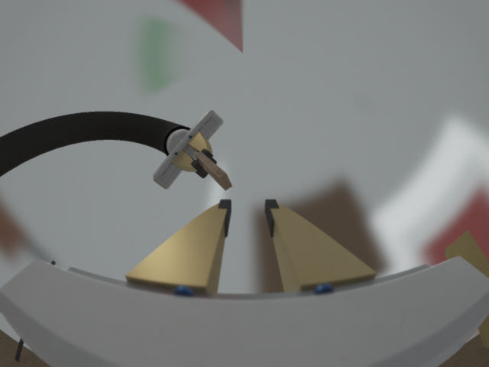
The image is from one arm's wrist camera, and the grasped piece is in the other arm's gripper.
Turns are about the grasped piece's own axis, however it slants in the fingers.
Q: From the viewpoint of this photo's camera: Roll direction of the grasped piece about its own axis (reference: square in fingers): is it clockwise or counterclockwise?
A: Clockwise
